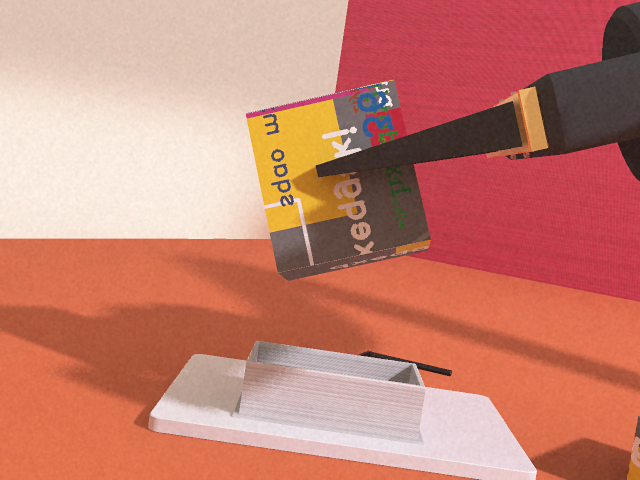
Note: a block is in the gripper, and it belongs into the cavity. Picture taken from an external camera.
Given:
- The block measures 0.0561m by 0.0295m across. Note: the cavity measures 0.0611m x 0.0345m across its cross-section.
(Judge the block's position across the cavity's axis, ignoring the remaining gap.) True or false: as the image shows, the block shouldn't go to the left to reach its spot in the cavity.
False

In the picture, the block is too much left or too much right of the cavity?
Too much right

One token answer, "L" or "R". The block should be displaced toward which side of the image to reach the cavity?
L

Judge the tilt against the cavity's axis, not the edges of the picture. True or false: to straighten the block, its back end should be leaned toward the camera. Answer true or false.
true

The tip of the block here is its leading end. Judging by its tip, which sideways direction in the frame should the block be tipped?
Left

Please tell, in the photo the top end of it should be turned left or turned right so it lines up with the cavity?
right

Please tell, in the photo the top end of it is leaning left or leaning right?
left
